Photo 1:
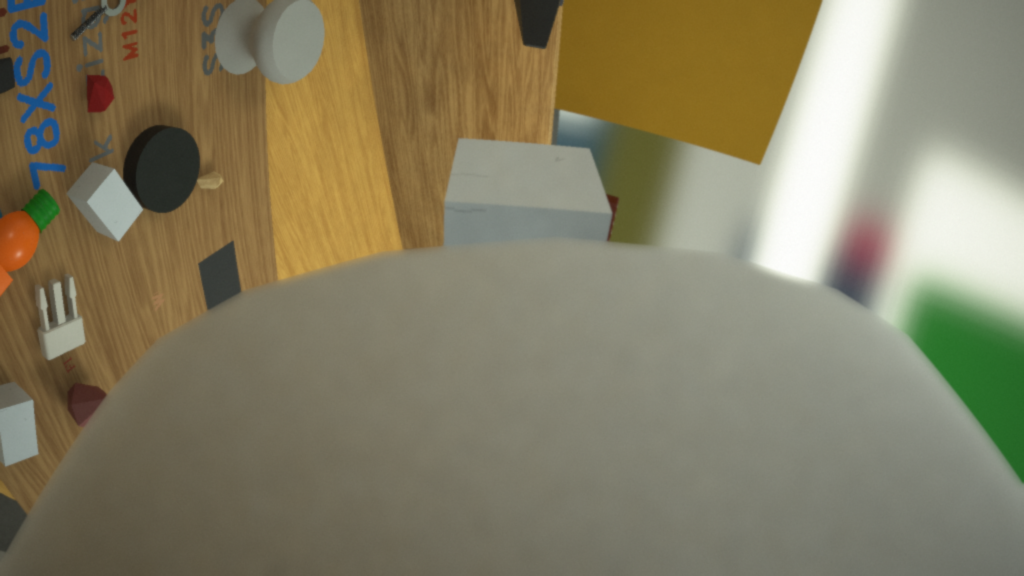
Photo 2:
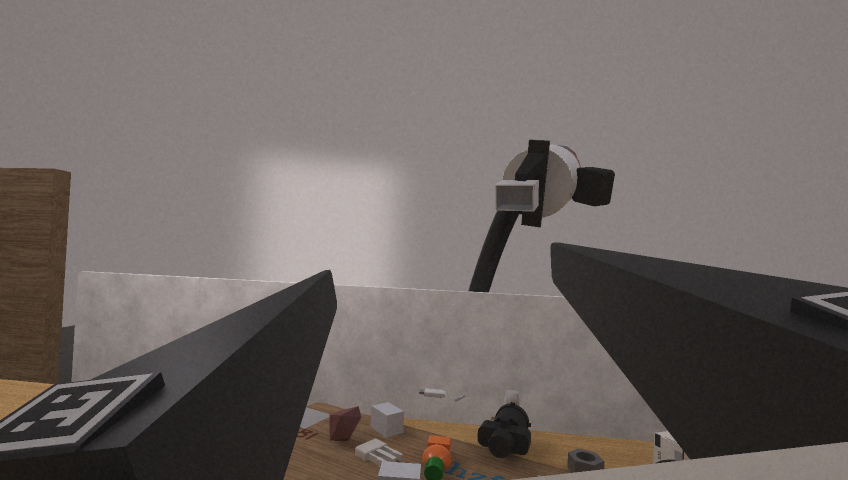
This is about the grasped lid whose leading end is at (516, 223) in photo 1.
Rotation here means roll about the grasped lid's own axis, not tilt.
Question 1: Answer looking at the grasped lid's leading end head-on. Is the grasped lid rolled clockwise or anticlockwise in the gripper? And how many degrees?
Anticlockwise, 5°
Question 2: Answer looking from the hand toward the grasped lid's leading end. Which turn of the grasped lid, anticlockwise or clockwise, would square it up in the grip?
Anticlockwise
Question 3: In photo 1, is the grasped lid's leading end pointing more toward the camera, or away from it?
Away
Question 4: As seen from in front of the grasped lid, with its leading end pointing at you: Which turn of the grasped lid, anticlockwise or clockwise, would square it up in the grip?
Clockwise
